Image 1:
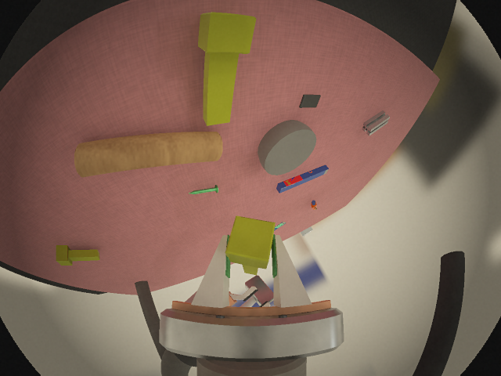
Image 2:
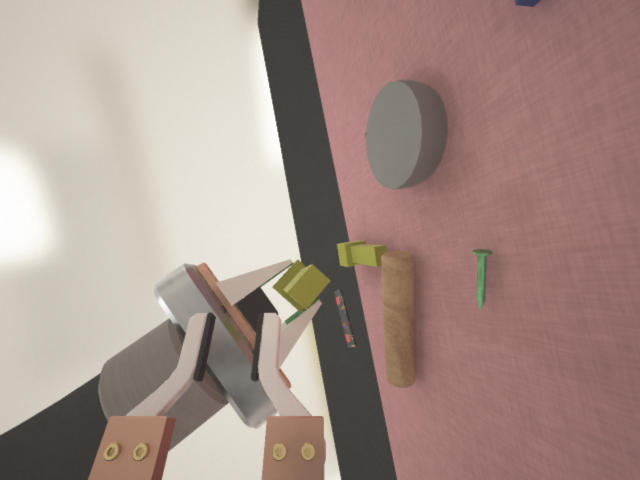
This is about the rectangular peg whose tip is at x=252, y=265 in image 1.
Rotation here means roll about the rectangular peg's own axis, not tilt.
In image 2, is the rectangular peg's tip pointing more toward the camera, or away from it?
toward
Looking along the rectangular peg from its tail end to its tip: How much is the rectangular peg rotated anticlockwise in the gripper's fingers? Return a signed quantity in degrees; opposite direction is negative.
-12
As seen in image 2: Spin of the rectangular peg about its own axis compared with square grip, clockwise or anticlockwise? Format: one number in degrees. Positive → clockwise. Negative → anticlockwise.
-12
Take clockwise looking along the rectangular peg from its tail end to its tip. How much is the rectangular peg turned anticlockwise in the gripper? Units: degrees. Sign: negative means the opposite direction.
-12
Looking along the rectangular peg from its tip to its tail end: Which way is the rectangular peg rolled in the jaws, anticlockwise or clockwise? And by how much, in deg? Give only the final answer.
12 deg anticlockwise
